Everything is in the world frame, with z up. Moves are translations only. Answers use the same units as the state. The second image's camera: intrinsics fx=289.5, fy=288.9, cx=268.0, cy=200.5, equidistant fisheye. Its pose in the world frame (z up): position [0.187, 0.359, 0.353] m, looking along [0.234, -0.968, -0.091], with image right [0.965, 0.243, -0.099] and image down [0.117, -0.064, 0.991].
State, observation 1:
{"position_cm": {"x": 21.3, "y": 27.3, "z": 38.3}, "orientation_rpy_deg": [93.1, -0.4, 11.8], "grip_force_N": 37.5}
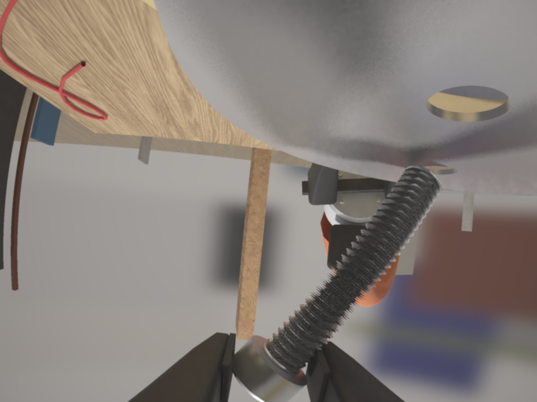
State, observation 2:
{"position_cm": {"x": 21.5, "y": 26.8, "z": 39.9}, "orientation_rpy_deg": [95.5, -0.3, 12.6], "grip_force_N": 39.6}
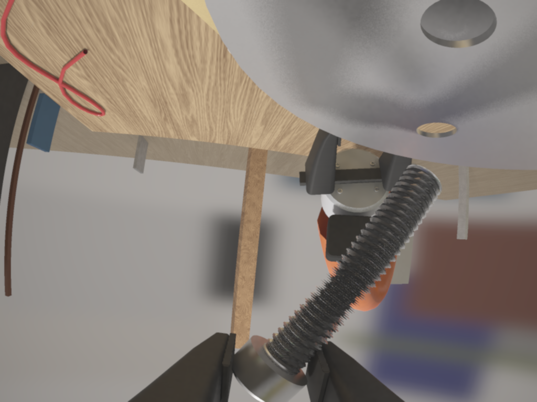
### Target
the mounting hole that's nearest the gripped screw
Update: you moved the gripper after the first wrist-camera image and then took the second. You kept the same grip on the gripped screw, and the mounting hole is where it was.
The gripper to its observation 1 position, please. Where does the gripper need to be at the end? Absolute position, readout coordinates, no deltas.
{"x": 21.3, "y": 27.3, "z": 38.3}
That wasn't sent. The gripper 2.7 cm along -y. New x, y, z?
{"x": 21.5, "y": 24.1, "z": 39.9}
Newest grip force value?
39.6 N
